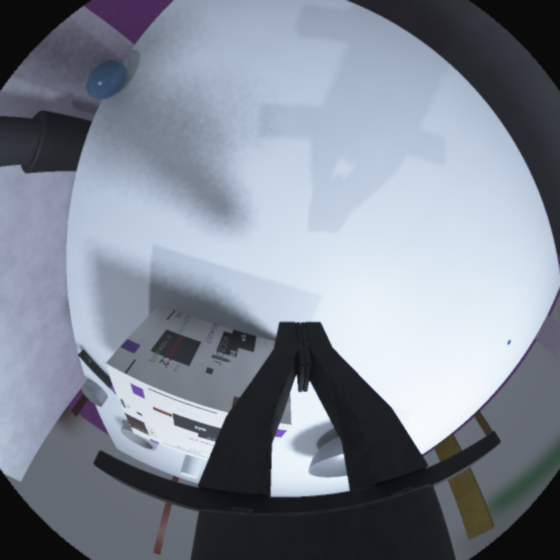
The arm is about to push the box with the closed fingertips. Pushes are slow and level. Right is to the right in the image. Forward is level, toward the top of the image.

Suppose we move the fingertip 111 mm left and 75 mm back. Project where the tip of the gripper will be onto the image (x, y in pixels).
(157, 398)

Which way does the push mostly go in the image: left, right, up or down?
left

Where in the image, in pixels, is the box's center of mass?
(202, 397)

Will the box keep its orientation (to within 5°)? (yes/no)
no

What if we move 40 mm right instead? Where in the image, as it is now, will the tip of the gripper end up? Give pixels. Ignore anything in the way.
(371, 332)

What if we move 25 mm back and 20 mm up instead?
(299, 395)
